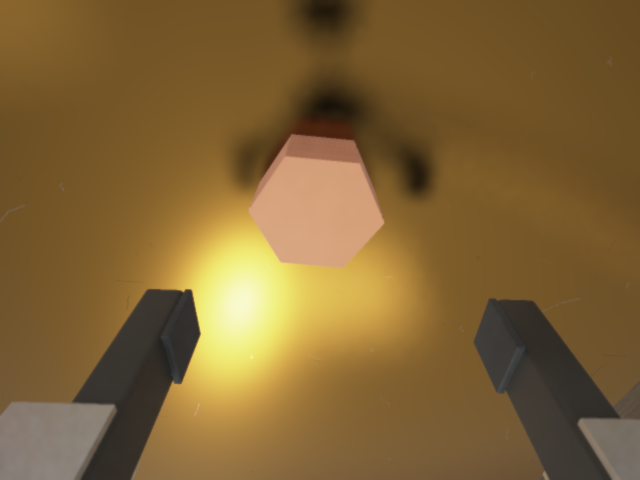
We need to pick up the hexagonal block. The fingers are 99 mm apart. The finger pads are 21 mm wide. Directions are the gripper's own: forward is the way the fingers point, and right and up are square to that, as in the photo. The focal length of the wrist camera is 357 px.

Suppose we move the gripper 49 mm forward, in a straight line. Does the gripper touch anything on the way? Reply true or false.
false

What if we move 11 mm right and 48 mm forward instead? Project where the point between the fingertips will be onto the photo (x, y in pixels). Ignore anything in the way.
(359, 244)

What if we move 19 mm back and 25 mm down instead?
(336, 410)

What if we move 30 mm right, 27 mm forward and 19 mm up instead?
(417, 233)

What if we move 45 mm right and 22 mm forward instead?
(449, 281)

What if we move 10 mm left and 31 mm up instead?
(311, 240)

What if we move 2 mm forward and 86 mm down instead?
(328, 446)

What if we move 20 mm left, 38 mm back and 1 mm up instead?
(264, 415)
